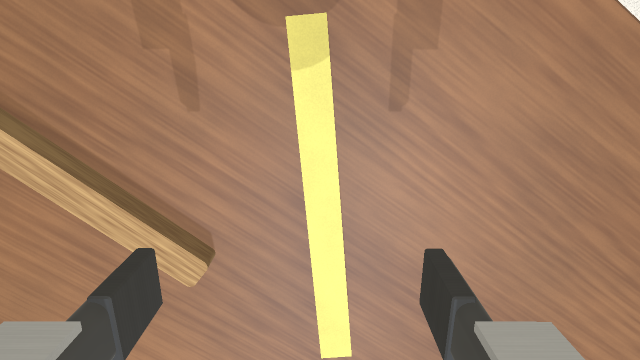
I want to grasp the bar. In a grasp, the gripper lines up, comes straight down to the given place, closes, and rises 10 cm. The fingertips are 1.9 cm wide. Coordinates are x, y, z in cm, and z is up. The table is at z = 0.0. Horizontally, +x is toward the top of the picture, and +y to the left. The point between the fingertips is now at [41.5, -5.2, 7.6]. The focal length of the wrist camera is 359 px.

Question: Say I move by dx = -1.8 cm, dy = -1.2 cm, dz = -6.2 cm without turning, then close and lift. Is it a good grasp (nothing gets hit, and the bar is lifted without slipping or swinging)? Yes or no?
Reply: Yes
